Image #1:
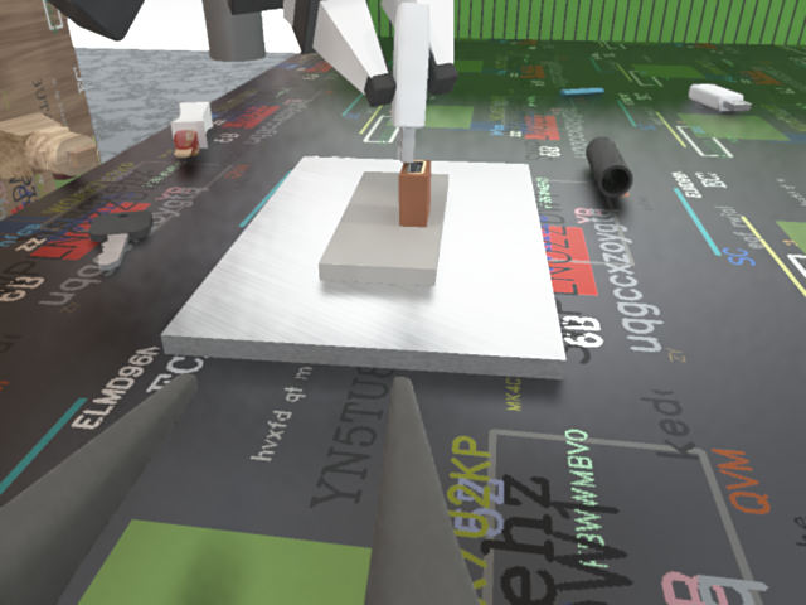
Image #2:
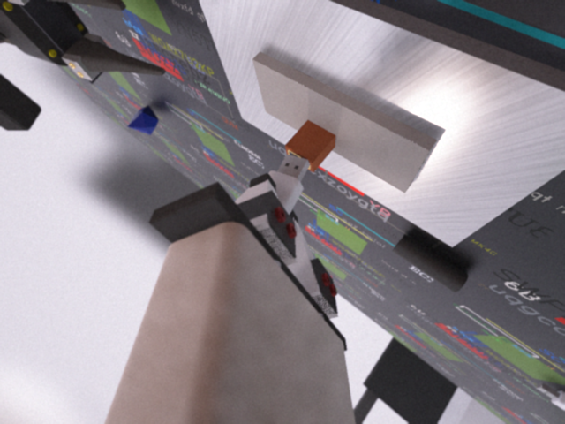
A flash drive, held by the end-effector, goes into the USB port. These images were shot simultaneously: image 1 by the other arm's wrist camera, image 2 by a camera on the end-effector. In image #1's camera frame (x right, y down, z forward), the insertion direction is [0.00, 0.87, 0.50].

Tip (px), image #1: (405, 160)
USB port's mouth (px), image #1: (415, 166)
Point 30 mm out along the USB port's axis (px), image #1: (416, 78)
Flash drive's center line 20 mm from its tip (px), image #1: (408, 101)
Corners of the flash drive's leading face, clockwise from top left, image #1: (397, 158), (409, 158), (413, 163), (400, 162)
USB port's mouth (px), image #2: (299, 159)
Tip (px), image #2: (298, 159)
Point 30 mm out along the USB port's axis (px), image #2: (260, 203)
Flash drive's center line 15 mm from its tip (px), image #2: (284, 184)
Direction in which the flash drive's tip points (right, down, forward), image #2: [0.47, -0.84, 0.25]
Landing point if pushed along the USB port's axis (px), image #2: (300, 156)
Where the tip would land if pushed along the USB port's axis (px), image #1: (405, 165)
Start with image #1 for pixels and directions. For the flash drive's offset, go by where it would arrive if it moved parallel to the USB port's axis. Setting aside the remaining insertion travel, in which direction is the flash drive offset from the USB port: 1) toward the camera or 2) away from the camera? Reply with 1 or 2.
2
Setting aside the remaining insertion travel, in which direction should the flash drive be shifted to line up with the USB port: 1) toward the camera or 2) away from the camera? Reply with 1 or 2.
1
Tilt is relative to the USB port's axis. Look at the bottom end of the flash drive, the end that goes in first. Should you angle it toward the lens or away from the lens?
away
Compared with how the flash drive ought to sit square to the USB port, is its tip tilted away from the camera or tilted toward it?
Toward it
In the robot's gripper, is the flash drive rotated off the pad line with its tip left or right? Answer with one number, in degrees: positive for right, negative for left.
-11
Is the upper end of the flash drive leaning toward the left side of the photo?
No
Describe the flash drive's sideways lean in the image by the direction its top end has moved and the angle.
Right, 3°
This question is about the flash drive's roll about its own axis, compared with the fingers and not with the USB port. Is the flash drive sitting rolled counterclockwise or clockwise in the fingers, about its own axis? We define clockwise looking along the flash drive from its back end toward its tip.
Clockwise
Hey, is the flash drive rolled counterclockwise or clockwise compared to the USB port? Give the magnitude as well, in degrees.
13 degrees counterclockwise
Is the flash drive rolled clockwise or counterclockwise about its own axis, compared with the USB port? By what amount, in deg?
13 degrees counterclockwise
